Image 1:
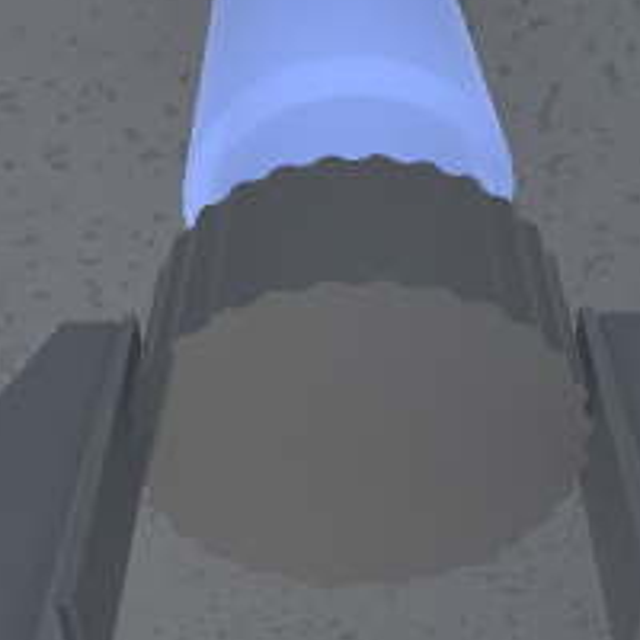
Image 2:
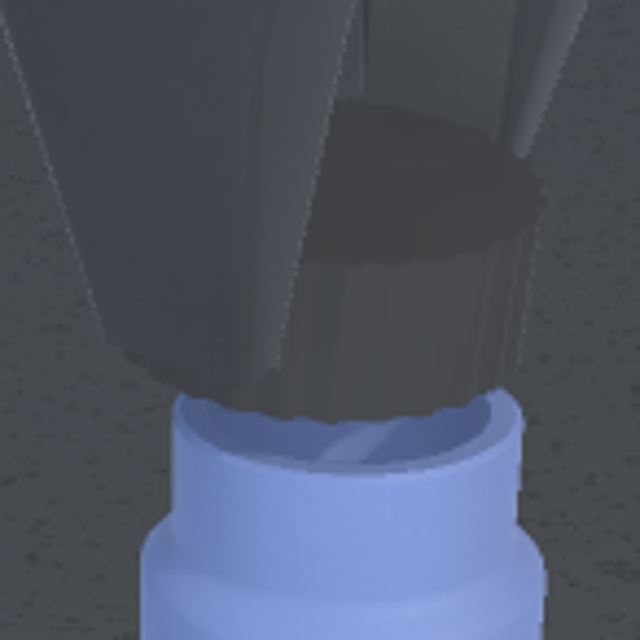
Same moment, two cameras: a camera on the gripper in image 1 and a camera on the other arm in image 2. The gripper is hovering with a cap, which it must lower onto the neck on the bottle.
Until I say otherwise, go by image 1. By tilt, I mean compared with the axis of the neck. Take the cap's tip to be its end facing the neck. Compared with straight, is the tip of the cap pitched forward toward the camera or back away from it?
The tip is pitched forward toward the camera.

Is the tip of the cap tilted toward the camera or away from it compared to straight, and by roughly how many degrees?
Toward the camera, 5.2°

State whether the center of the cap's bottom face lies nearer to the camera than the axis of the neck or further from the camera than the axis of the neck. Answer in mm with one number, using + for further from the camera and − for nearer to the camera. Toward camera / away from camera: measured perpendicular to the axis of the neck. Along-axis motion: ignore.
-3.8

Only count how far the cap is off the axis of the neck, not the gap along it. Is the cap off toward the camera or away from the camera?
toward the camera

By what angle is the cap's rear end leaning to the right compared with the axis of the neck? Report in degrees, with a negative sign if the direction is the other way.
-3.1
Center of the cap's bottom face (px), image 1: x=359, y=315
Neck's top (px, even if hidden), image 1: x=358, y=293
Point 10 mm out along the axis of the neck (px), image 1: x=363, y=361
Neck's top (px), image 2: x=346, y=406
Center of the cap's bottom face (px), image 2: x=312, y=324
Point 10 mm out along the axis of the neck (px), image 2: x=350, y=308
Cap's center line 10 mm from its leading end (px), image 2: x=322, y=226
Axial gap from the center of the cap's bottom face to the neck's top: 7.7 mm
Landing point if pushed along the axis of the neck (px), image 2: x=310, y=399
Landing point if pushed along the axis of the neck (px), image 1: x=355, y=264

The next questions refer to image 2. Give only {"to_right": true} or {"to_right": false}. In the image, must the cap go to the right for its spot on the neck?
{"to_right": true}

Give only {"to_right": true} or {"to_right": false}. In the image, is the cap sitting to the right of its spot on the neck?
{"to_right": false}
